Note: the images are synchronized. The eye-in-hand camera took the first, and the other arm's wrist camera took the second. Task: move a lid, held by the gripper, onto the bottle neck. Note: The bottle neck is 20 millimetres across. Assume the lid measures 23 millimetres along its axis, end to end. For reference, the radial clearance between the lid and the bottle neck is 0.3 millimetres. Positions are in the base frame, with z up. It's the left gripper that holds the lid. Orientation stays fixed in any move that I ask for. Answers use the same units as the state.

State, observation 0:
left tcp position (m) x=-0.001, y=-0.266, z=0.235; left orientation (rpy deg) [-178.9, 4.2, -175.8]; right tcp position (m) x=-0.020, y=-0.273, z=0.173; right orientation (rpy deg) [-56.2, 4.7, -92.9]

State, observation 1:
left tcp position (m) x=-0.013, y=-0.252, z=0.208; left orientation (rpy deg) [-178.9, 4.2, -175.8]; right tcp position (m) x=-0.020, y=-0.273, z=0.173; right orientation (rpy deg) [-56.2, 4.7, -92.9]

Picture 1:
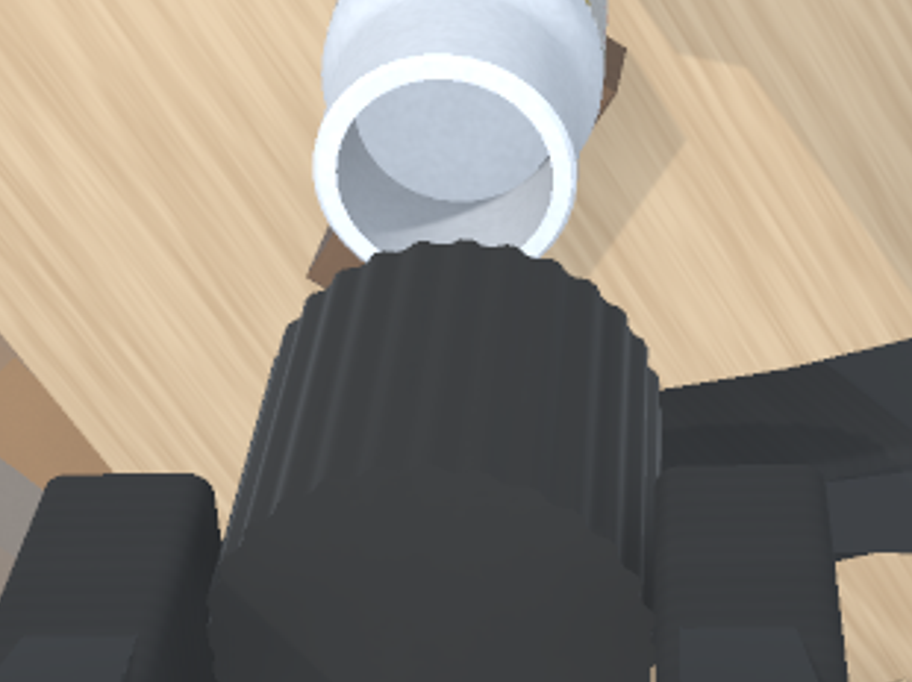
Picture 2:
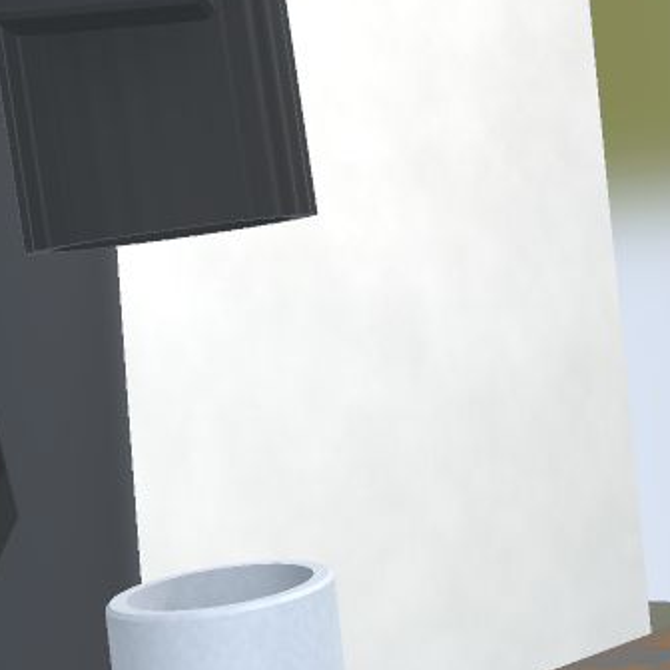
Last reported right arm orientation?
[-56.2, 4.7, -92.9]
